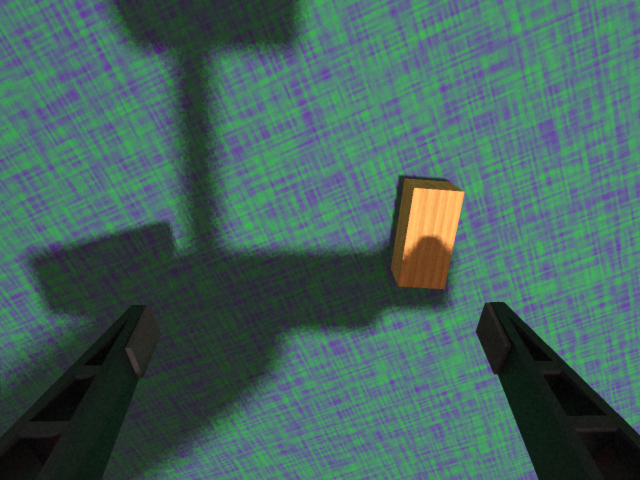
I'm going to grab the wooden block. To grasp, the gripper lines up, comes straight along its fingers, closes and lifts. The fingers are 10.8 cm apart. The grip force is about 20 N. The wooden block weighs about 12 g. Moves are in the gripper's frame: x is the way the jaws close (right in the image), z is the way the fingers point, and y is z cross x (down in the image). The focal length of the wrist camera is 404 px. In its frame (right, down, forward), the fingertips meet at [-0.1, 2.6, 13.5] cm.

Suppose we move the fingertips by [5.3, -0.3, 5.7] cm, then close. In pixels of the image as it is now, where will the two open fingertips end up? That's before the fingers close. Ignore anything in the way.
[316, 218] and [558, 216]

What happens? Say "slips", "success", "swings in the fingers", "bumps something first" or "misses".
success

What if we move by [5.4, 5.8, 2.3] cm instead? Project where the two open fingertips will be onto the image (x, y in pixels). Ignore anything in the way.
[318, 370] and [551, 368]

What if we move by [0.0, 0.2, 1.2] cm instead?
[168, 299] and [466, 296]

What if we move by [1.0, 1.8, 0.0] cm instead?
[196, 354] and [496, 351]
